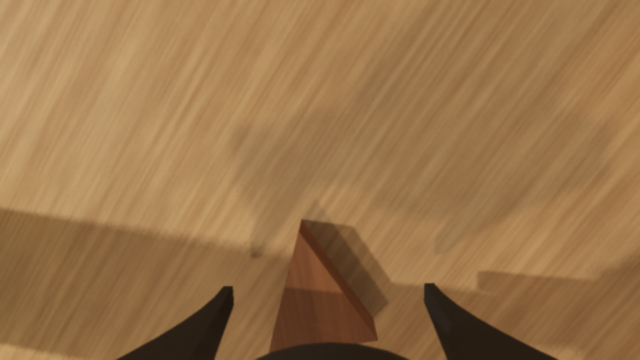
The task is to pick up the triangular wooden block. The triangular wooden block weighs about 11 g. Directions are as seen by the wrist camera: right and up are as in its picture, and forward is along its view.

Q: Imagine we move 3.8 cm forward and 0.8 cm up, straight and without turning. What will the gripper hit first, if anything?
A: The table

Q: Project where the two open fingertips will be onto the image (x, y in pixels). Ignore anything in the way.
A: (251, 254) and (404, 251)
